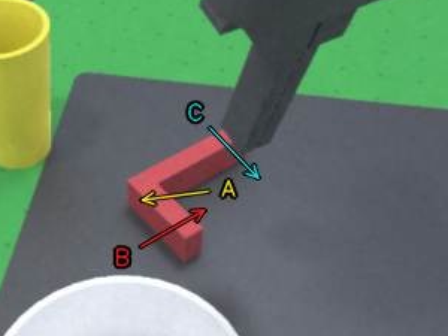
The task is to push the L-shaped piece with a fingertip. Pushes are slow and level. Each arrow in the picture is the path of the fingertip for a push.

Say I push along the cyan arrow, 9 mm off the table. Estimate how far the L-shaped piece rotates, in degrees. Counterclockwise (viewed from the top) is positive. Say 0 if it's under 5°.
-44
